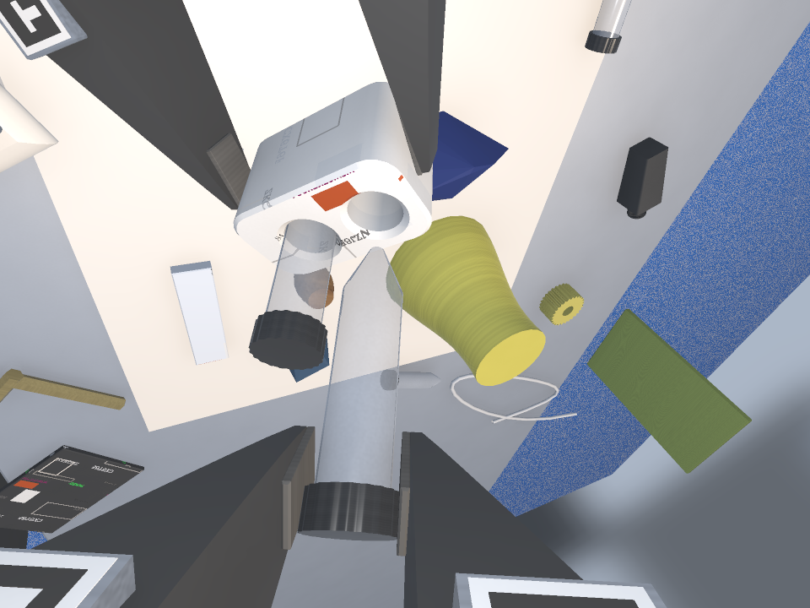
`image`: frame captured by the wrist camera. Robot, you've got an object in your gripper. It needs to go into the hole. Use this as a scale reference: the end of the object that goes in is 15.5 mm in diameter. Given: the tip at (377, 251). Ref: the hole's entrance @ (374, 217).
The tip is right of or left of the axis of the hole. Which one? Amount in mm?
Right, 1.7 mm
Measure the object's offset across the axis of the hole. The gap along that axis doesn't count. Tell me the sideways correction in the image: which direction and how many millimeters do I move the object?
Left, 1.7 mm
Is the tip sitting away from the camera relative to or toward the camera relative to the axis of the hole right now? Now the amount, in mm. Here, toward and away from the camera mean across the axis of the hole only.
Away, 0.5 mm
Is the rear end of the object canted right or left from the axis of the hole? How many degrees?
0 degrees
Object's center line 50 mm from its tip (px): (358, 435)
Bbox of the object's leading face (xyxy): [370, 246, 384, 255]
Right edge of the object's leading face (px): (384, 251)
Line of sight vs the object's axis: 52 degrees
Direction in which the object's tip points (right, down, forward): [0.05, -0.85, 0.53]
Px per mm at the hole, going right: 3.5
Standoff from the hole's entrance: 11.7 mm
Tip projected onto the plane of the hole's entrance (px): (380, 219)
